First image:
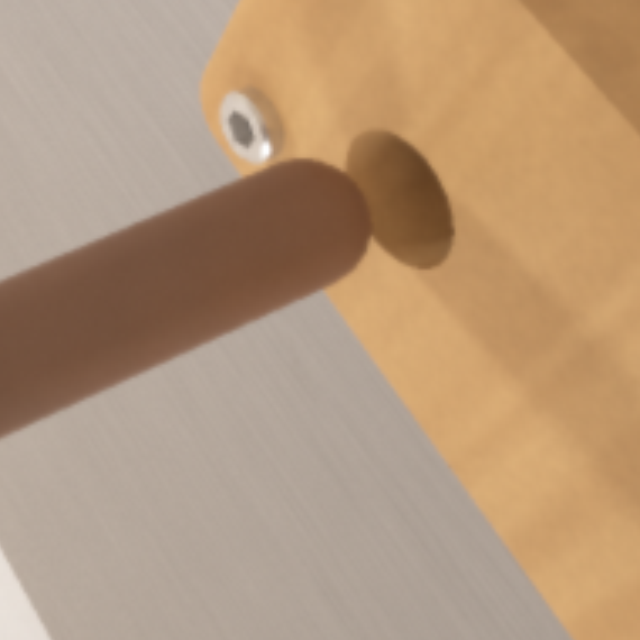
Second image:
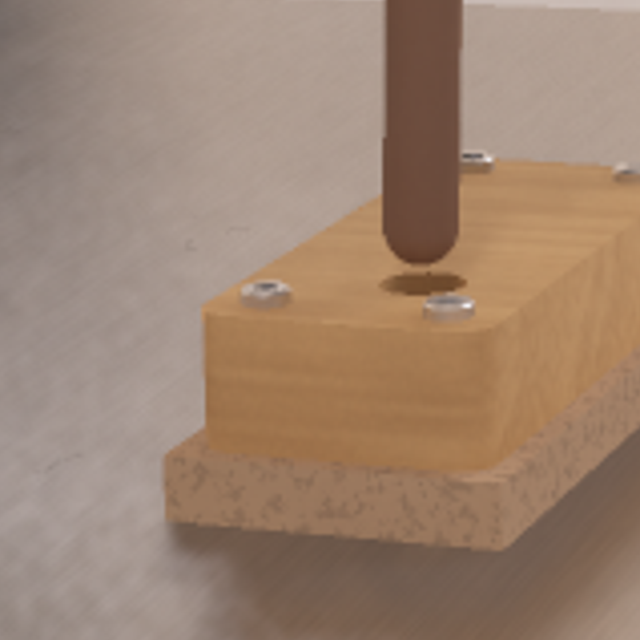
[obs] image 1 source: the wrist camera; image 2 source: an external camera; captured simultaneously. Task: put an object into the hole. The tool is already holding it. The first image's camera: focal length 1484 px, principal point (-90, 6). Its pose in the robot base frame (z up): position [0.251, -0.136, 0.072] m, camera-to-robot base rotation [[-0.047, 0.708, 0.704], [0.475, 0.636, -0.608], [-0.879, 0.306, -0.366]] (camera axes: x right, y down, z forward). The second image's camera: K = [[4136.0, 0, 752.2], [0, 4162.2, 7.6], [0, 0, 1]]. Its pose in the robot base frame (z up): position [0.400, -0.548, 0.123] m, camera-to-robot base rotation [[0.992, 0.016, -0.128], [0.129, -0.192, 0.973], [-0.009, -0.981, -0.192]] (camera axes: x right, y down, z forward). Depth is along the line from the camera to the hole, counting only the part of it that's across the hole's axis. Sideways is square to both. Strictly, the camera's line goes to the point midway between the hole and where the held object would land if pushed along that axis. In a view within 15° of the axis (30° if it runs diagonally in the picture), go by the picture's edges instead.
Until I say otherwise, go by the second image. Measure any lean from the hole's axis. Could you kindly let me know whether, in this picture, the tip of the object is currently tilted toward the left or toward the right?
The tip is tilted toward the left.

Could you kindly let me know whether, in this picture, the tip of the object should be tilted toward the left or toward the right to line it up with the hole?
The tip should be tilted toward the right.

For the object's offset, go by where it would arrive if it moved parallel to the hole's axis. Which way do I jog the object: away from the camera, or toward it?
away

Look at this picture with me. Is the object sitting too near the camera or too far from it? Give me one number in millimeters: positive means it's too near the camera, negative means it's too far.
+1.0 mm

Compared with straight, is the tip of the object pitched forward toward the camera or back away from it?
The tip is pitched back away from the camera.

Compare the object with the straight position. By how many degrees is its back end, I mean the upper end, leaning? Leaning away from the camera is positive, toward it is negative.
-2°
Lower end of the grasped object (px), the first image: (354, 200)
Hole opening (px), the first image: (397, 199)
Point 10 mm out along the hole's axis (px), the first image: (259, 263)
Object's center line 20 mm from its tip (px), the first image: (53, 334)
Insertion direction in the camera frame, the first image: [0.88, -0.31, 0.37]
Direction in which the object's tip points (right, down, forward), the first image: [0.90, -0.32, 0.31]
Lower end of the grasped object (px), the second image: (420, 263)
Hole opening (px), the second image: (422, 283)
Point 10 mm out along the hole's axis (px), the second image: (420, 182)
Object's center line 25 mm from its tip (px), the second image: (423, 10)
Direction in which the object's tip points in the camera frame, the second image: [-0.03, 0.97, 0.23]
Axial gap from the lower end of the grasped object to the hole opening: 2.3 mm
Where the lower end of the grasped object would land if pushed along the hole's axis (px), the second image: (420, 286)
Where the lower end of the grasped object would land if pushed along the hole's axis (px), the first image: (385, 186)

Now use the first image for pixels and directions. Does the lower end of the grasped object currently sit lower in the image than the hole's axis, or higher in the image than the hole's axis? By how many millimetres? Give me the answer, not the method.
Higher, 0.9 mm

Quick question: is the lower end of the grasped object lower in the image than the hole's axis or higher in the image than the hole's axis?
Higher
